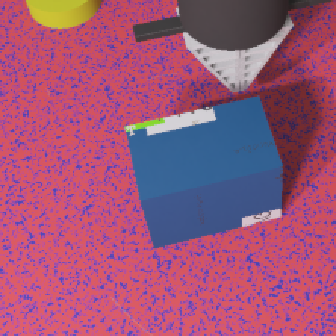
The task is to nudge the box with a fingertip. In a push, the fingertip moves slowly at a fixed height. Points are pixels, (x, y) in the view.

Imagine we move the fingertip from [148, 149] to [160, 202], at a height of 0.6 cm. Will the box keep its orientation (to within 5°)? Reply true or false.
false
